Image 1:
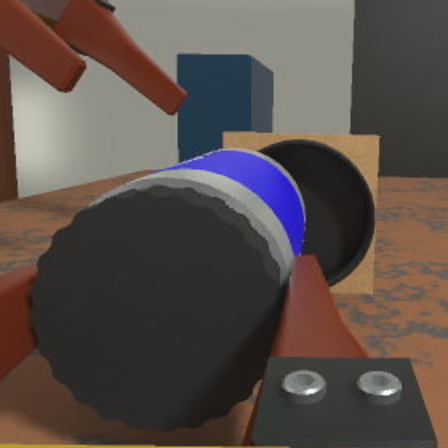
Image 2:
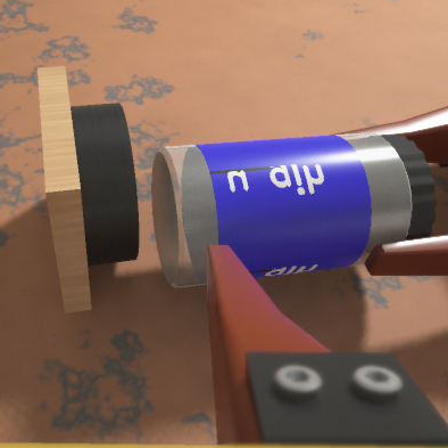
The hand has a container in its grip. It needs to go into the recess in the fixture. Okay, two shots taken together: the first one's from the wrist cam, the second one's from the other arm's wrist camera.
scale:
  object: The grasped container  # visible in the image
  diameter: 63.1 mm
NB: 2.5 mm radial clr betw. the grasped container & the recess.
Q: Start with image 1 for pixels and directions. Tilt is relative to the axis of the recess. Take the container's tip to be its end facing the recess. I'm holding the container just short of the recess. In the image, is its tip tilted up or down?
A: Up

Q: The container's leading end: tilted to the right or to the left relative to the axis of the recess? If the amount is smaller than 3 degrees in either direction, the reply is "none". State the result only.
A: none

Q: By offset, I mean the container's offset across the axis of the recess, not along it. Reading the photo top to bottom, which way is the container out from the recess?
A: Toward the top

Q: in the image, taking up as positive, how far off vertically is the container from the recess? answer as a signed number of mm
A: +3.2 mm
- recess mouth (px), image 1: [297, 219]
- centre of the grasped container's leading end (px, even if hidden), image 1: [236, 216]
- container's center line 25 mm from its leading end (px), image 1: [226, 229]
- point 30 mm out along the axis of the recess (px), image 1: [293, 231]
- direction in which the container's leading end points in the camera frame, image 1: [0.03, -0.19, 0.98]
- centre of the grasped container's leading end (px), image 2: [163, 217]
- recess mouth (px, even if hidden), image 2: [126, 181]
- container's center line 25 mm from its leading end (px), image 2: [217, 212]
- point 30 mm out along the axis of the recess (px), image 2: [187, 175]
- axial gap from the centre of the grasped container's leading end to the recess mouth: 12.7 mm
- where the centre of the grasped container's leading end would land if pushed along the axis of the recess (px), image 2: [135, 221]
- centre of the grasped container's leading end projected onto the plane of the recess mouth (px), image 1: [240, 212]
